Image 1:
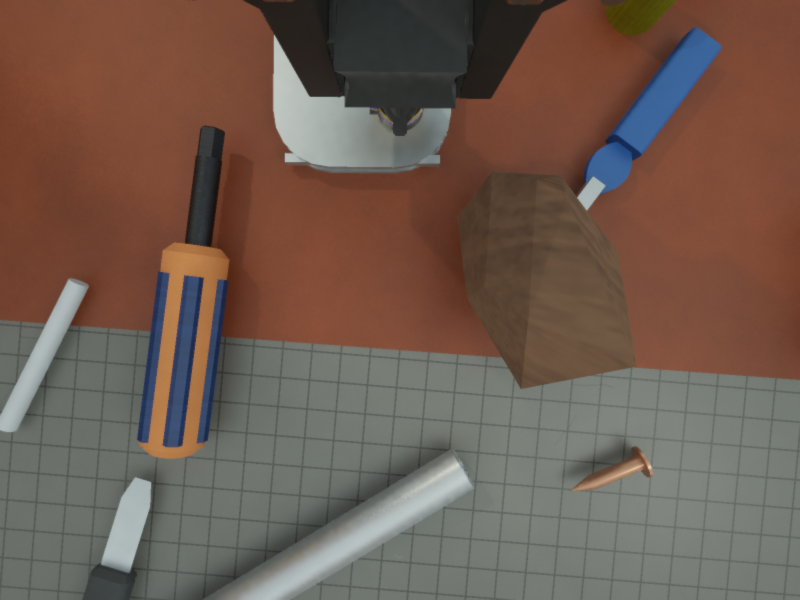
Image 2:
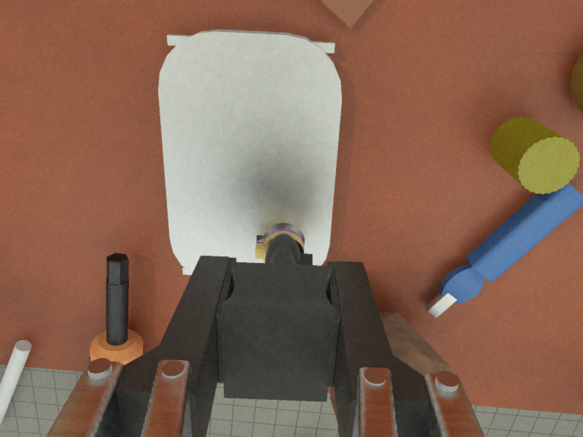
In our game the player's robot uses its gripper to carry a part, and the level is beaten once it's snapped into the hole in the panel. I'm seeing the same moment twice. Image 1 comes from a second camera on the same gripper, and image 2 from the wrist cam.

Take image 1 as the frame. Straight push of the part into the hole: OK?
Yes. It's lined up and straight, so push it straight in.
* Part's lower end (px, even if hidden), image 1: (400, 107)
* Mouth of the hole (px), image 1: (400, 108)
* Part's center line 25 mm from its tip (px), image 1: (400, 75)
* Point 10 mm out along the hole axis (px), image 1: (400, 96)
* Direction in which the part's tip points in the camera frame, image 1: [0.00, -0.01, 1.00]
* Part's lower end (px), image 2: (284, 242)
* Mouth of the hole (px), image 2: (283, 241)
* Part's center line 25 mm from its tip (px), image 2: (281, 278)
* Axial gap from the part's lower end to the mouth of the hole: 0.4 mm
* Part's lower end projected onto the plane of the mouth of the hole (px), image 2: (284, 241)
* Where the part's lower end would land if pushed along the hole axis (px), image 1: (400, 108)

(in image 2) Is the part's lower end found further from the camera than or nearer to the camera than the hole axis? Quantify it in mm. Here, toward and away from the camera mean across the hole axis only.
0.0 mm

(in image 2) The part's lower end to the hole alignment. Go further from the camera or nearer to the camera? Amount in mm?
0.0 mm
